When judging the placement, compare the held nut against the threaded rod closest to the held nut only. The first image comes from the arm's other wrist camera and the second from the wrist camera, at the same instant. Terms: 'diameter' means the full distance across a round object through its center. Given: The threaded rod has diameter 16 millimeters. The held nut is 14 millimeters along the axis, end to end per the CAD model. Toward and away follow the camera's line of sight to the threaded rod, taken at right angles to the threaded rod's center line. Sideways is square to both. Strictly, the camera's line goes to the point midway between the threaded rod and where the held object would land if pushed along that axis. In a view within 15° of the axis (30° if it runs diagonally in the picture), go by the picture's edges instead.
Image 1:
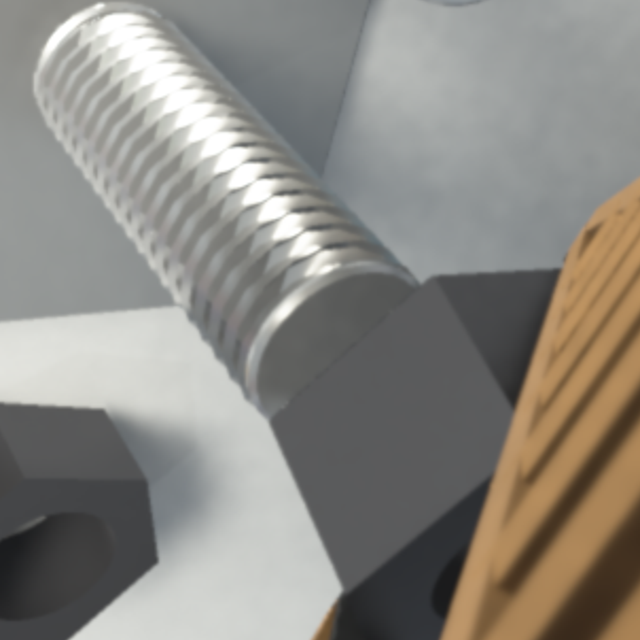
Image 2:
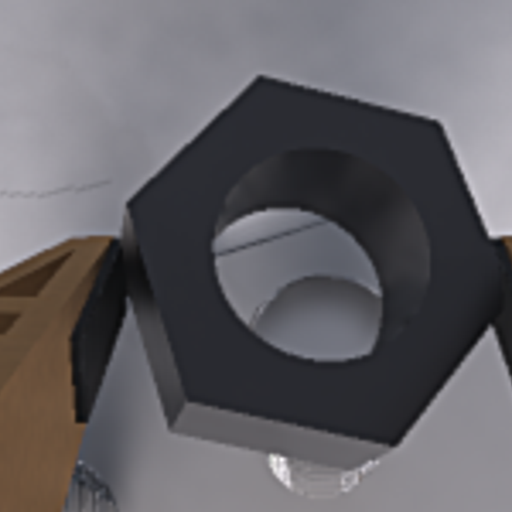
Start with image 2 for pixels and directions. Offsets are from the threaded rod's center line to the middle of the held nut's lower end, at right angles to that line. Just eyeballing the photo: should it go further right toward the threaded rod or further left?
It should go further right.
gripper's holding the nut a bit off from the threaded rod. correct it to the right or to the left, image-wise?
to the right
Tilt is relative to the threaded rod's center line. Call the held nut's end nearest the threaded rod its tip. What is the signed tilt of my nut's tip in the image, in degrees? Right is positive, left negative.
-12°
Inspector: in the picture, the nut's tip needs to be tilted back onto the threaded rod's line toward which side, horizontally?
Right
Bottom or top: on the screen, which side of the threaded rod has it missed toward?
top
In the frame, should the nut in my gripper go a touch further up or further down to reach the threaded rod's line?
down
